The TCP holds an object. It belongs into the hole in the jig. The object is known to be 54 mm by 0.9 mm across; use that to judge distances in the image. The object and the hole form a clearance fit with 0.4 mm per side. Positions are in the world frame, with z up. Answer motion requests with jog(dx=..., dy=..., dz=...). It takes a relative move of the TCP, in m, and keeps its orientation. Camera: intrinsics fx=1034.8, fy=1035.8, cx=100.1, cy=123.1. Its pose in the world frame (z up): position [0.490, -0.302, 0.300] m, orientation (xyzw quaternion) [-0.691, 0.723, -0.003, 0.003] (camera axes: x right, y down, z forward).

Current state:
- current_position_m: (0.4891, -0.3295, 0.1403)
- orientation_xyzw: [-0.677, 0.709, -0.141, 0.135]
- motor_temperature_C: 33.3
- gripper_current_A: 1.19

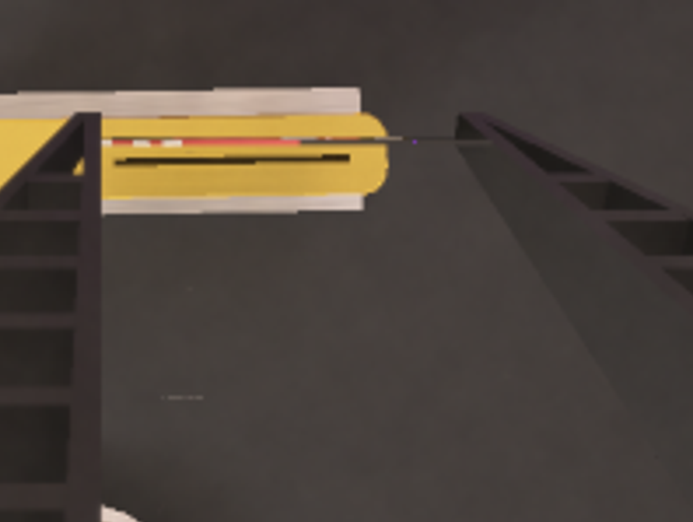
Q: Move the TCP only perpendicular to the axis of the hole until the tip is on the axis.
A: jog(dx=-0.0051, dy=0.0010, dz=0.0000)
